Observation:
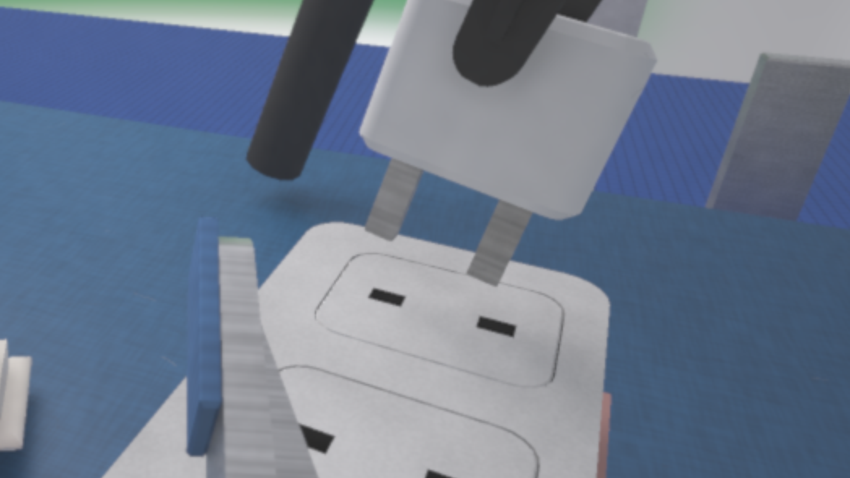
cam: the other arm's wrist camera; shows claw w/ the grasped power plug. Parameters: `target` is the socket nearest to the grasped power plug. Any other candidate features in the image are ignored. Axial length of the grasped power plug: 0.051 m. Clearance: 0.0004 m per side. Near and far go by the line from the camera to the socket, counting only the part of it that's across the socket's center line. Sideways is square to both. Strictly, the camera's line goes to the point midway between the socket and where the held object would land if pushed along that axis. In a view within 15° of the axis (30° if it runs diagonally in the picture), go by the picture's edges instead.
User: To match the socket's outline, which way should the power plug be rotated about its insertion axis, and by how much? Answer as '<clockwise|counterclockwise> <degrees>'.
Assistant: counterclockwise 3

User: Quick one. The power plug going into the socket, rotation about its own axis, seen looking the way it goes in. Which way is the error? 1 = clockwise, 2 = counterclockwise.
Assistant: 1

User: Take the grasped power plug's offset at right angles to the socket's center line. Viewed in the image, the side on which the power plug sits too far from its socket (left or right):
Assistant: Left

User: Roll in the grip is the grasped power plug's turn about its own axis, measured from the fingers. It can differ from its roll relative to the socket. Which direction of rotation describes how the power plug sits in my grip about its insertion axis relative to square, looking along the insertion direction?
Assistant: Counterclockwise

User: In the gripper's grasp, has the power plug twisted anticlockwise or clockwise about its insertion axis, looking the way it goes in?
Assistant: Anticlockwise

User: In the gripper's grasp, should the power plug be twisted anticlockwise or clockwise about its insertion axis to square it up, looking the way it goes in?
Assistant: Clockwise

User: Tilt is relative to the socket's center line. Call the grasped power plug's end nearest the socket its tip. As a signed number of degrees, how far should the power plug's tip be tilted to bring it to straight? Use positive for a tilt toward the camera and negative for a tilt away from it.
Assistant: -9°

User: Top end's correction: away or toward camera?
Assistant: toward

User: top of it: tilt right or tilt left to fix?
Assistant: left

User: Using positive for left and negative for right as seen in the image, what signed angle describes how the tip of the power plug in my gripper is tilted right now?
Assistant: 11°

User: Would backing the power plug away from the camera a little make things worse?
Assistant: Yes
